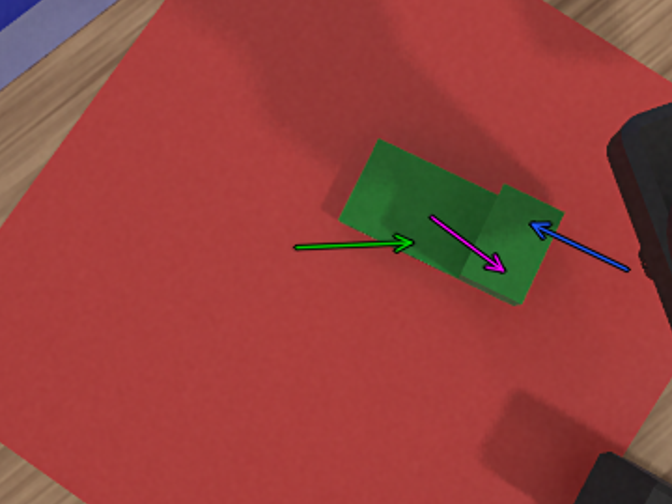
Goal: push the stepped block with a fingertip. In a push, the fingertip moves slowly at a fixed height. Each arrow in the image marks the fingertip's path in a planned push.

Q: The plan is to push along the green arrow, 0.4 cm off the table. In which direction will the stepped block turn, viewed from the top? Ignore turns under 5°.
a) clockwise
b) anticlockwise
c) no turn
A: a
